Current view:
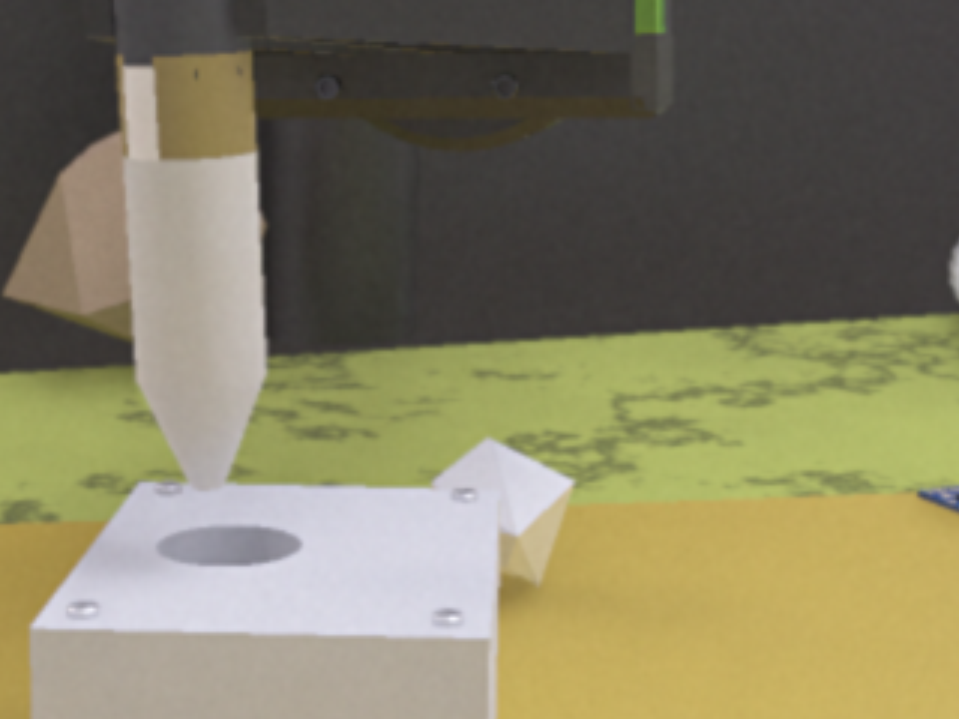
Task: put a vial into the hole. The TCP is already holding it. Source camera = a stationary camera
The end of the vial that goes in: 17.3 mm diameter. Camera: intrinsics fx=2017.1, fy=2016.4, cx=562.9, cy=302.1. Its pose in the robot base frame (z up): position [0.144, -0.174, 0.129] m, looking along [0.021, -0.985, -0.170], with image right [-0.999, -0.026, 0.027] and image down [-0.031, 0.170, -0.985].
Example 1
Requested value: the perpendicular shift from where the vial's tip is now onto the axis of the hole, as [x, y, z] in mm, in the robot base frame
[-0.8, -11.7, 0.0]
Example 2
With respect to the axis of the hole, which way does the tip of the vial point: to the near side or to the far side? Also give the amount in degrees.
0°
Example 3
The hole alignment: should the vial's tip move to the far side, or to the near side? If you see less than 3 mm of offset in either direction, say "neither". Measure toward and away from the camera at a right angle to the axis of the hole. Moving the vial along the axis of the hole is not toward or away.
far side
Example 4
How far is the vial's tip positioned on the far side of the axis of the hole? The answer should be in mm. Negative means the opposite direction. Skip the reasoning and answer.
-11.3
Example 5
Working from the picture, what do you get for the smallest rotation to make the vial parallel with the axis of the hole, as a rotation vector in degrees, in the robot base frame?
[1, -3, 0]
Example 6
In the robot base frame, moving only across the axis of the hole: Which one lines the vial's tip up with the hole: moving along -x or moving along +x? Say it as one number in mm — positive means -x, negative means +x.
0.8
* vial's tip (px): (207, 486)
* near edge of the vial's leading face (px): (207, 490)
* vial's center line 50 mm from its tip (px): (188, 122)
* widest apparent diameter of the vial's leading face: 32 px
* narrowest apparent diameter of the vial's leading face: 8 px
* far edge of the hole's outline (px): (229, 525)
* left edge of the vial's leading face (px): (191, 487)
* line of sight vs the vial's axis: 75°
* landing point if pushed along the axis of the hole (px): (207, 569)
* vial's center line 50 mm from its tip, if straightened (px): (206, 122)
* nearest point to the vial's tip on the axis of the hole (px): (229, 465)
